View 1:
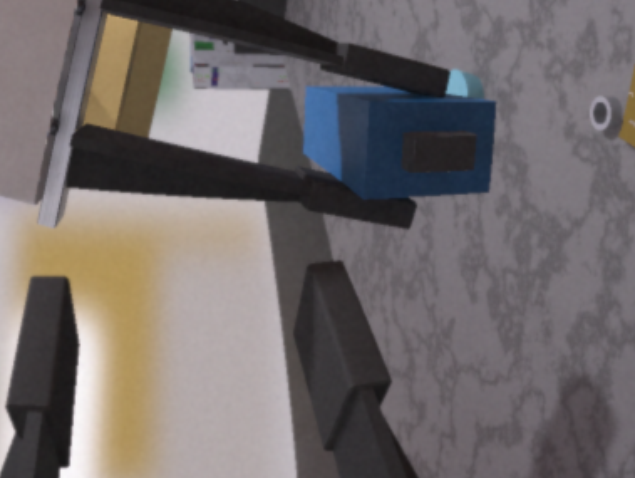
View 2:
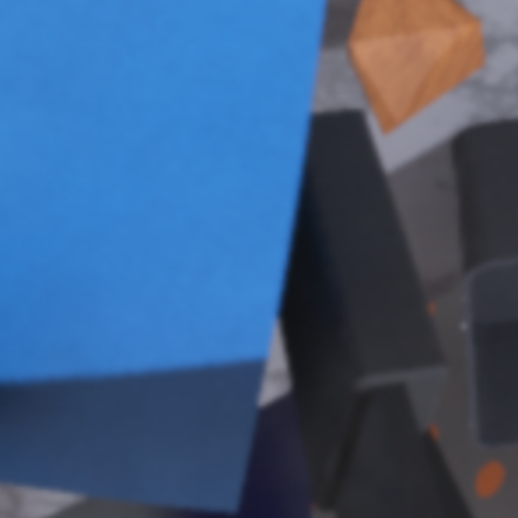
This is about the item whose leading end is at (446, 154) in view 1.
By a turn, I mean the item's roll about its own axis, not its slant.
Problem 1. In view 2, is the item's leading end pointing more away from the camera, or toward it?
Away

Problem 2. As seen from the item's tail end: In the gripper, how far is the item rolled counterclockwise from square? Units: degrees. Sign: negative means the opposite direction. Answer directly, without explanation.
-12

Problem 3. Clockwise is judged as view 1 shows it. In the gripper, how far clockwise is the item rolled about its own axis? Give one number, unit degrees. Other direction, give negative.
-12

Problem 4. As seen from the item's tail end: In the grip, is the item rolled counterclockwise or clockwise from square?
Clockwise
